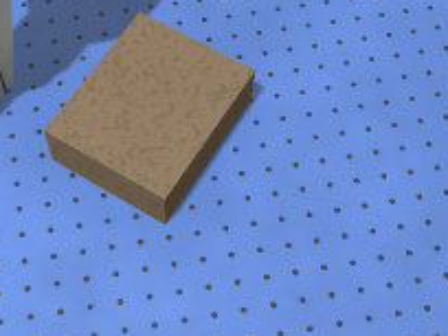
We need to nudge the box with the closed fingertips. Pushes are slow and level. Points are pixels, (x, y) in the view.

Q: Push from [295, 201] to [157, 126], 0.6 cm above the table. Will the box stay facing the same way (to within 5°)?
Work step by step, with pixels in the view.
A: In the view, it goes mostly left.
The center of mass is at [152, 115]. Projected to the push's height, it's at [152, 124].
The push's line passes through the center of mass.
Pushing left, through the center of mass, slides it with almost no turn.
Answer: Yes.
